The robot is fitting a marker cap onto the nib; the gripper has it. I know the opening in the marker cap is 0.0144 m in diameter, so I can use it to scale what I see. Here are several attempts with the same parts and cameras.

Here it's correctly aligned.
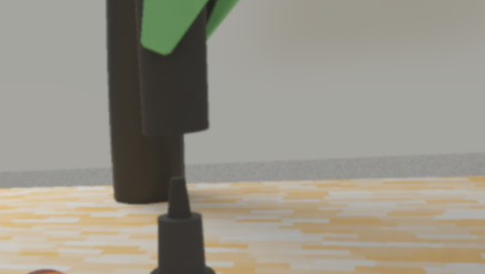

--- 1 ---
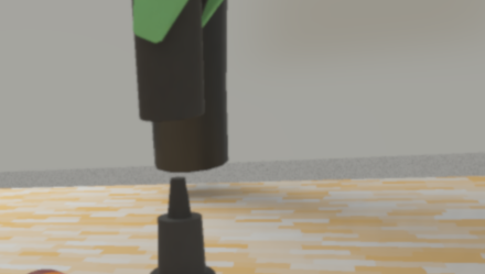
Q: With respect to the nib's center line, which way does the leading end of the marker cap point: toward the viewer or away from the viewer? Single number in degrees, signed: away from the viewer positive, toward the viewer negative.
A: 4.9
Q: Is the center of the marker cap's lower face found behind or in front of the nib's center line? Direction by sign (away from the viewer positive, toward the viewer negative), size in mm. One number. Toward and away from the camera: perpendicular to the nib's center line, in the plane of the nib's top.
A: 3.2
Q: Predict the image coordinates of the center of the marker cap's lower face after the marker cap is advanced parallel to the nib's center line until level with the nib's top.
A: (174, 176)

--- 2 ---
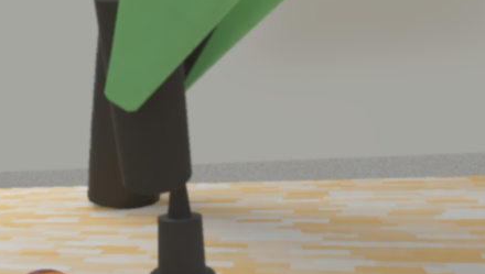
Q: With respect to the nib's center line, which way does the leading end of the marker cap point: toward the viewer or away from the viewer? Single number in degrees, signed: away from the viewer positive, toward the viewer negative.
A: 20.2
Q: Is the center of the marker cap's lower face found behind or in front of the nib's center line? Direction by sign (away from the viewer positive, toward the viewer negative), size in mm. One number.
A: -13.6
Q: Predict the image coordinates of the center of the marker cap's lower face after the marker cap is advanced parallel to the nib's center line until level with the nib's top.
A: (157, 189)

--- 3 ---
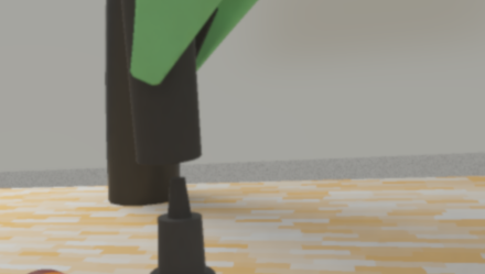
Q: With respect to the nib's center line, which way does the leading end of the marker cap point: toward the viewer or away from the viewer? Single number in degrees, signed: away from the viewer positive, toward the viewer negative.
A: 1.7
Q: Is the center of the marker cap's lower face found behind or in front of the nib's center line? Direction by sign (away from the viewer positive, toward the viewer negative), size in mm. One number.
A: -1.2
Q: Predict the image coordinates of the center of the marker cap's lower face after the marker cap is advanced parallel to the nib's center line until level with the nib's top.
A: (169, 179)
